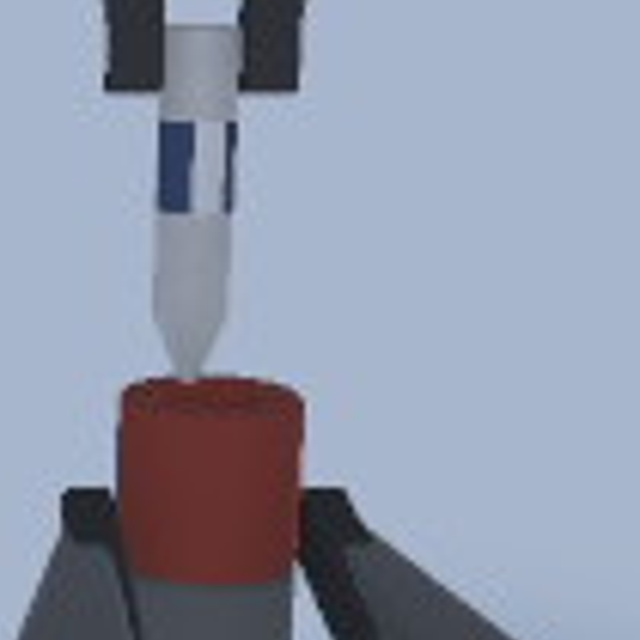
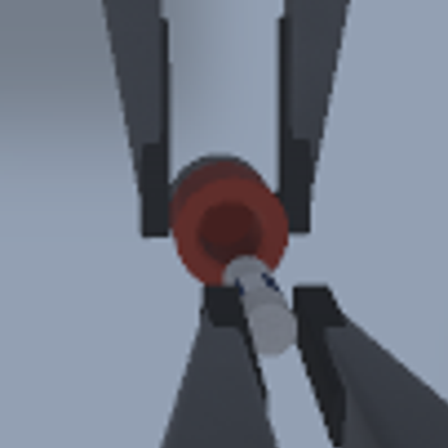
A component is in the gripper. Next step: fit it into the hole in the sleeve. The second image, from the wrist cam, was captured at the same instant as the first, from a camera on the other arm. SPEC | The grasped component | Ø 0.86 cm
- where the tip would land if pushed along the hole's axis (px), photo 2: x=242, y=269
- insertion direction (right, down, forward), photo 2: [0.01, -0.29, 0.96]
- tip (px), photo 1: x=187, y=380
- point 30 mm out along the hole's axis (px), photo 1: x=223, y=122
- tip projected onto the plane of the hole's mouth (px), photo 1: x=187, y=381
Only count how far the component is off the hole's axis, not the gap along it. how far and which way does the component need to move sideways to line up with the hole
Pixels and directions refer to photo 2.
2 mm left
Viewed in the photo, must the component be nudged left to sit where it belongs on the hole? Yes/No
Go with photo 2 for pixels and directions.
Yes
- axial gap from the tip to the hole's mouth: 0.0 cm
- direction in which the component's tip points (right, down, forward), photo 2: [0.01, -0.29, 0.96]
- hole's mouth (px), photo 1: x=211, y=395
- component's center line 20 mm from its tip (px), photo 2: x=255, y=297
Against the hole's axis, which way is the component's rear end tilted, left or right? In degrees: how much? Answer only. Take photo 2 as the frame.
0°
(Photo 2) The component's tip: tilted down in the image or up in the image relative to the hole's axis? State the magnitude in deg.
0°
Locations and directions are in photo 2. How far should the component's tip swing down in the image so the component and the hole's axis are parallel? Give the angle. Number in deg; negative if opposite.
0
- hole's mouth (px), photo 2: x=232, y=235
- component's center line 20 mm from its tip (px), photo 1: x=194, y=206
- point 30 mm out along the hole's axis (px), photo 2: x=250, y=275
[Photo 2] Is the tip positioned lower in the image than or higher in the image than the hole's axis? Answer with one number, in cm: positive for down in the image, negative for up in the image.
0.6
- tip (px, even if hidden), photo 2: x=242, y=269
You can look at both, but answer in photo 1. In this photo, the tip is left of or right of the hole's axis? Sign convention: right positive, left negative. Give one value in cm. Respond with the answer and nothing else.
-0.3
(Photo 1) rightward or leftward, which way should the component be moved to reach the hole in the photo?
rightward
